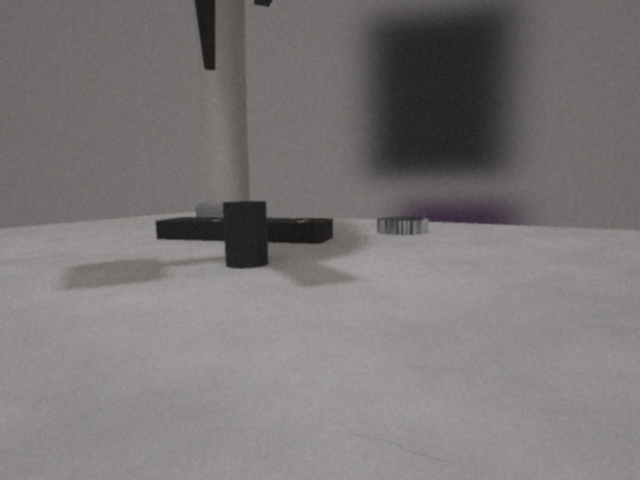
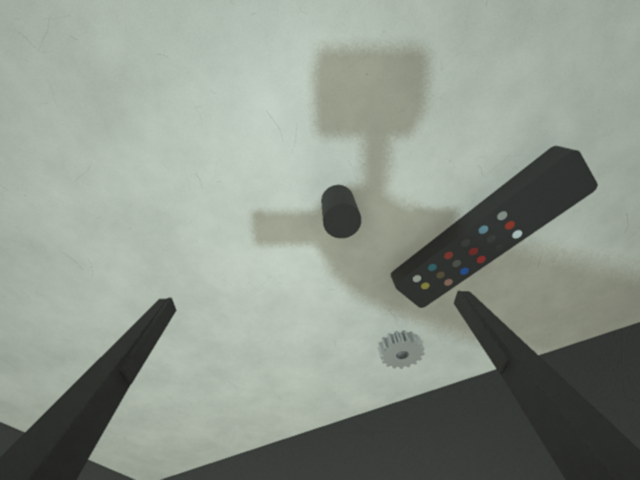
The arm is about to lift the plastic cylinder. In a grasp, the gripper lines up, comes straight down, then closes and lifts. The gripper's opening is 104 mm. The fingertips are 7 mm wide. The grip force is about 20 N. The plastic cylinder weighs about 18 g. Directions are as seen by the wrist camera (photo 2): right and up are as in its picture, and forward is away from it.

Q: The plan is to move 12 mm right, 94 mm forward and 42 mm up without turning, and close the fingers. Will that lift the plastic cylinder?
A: Yes

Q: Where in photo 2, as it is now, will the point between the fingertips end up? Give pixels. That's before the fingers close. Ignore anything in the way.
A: [335, 212]

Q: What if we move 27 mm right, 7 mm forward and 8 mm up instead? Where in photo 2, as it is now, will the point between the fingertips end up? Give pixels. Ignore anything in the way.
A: [383, 274]

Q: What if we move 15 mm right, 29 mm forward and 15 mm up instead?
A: [347, 254]
